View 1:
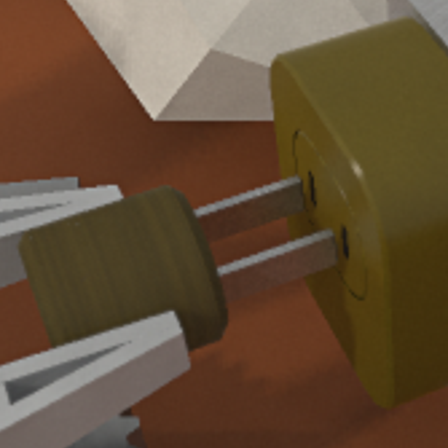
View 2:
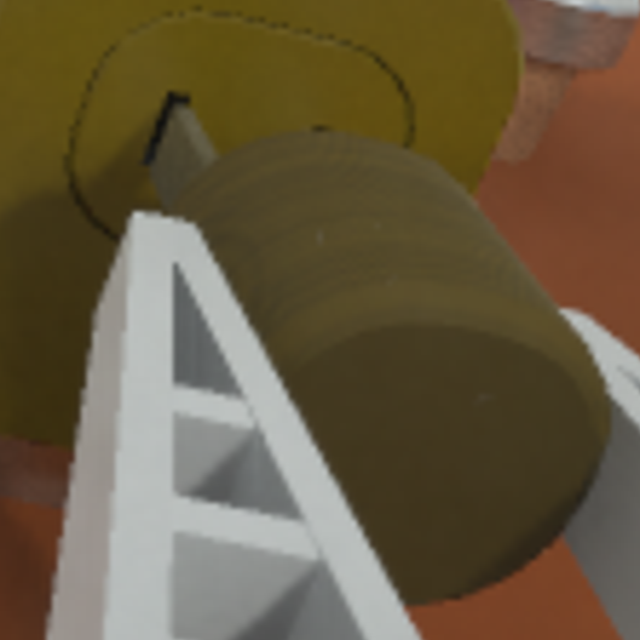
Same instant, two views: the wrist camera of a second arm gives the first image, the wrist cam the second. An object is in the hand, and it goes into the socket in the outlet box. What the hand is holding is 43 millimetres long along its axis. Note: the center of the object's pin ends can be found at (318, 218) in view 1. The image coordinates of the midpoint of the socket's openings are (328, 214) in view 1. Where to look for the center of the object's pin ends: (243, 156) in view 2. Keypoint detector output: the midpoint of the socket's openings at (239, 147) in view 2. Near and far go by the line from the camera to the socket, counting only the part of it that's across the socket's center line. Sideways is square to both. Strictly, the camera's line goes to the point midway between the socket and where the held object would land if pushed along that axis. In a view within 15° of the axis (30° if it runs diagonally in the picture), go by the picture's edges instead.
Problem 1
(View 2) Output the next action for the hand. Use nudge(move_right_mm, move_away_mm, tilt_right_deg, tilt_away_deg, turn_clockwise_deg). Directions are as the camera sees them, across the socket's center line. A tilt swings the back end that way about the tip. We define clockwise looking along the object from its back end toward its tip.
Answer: nudge(0.1, 0.0, 0, 0, 0)
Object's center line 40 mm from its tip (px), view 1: (59, 308)
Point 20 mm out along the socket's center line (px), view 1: (203, 258)
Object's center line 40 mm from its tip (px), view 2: (402, 441)
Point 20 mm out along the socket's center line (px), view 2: (305, 266)
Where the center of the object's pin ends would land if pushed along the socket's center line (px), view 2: (238, 148)
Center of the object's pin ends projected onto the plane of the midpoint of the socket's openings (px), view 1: (328, 215)
